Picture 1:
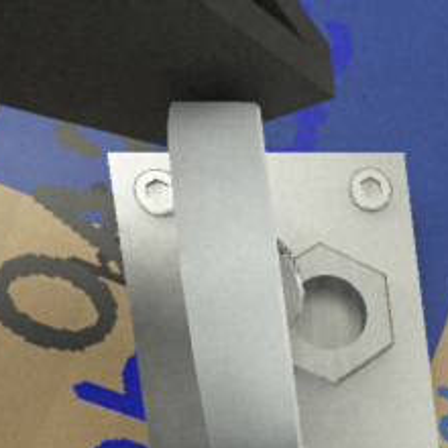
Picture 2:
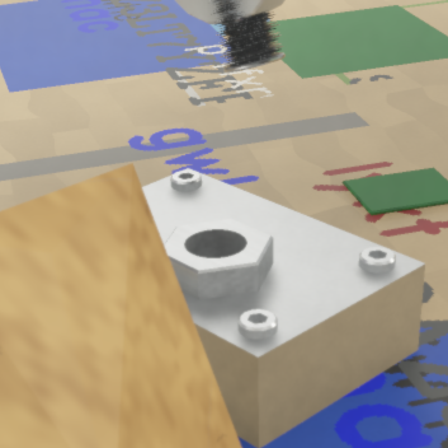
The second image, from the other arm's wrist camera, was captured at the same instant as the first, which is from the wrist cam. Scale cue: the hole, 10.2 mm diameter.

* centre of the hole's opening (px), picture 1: (328, 312)
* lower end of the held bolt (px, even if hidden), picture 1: (250, 275)
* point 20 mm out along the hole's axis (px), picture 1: (337, 284)
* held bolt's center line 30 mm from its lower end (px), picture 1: (245, 331)
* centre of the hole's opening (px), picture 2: (215, 243)
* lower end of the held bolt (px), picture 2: (255, 65)
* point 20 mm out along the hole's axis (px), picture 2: (211, 125)
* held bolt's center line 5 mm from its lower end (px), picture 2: (247, 32)
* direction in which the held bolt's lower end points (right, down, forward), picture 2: [0.25, 0.92, 0.30]
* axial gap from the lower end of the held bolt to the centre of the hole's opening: 27.0 mm
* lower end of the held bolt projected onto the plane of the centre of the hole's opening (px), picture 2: (256, 224)
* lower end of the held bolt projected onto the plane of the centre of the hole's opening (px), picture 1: (257, 315)

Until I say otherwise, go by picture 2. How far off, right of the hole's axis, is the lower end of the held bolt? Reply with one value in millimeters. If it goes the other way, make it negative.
+6.7

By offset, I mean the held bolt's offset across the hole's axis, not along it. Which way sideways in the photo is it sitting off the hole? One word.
right

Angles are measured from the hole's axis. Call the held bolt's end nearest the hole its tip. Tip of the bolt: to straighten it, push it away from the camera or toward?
Away

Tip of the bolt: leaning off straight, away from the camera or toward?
Toward

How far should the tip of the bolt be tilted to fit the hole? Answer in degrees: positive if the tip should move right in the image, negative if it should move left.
-12.0°

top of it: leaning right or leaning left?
left

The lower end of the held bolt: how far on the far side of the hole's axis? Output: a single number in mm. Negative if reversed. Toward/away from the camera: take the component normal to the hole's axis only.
+6.3

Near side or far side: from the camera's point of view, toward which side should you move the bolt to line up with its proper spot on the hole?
Near side
